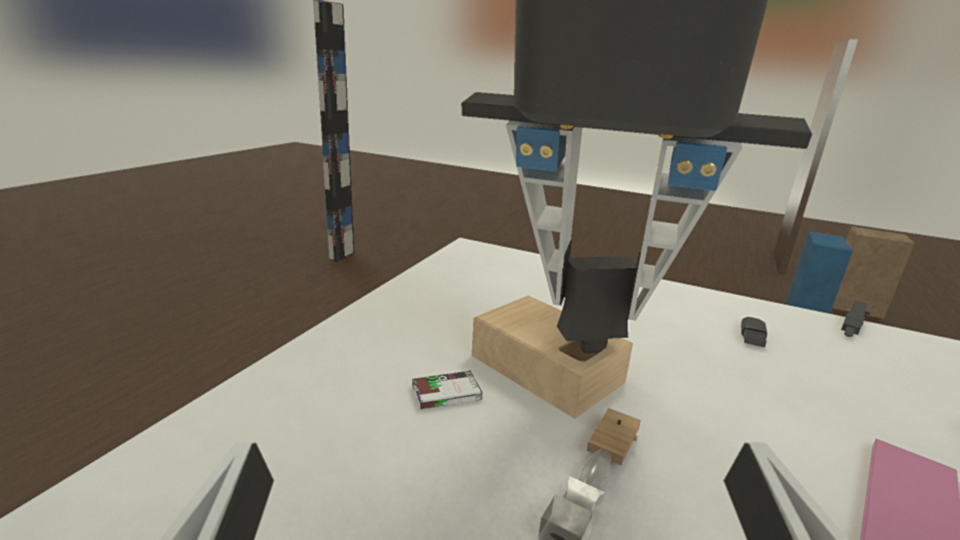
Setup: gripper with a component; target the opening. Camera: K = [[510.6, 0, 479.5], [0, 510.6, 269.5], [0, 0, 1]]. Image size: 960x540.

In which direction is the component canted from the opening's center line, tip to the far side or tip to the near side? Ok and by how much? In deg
0°

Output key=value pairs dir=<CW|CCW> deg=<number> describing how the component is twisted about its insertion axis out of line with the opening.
dir=CW deg=33

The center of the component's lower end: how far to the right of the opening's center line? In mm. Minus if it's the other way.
4.9

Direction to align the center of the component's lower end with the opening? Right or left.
Left

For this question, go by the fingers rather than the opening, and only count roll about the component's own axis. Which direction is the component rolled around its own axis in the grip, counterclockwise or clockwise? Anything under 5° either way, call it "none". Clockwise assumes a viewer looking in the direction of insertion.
Counterclockwise

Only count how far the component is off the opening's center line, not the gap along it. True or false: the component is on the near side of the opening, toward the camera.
False

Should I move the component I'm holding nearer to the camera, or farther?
I should move it nearer.

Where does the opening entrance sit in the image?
(578, 350)

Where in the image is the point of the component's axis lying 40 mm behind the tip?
(600, 275)

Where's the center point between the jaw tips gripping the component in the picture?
(595, 304)

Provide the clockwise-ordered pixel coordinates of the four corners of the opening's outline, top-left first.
(557, 349), (575, 339), (600, 351), (582, 361)

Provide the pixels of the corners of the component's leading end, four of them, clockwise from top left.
(577, 344), (594, 343), (601, 352), (584, 353)

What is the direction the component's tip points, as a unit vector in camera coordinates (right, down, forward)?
[-0.05, 0.92, 0.39]

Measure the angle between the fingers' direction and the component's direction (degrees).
12°

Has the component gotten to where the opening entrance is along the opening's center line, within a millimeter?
Yes

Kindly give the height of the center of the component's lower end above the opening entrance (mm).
0.1 mm

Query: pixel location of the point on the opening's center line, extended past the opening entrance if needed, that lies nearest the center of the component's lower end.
(578, 349)

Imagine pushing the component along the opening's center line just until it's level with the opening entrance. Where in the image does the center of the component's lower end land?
(589, 348)

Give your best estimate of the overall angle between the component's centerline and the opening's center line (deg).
0°
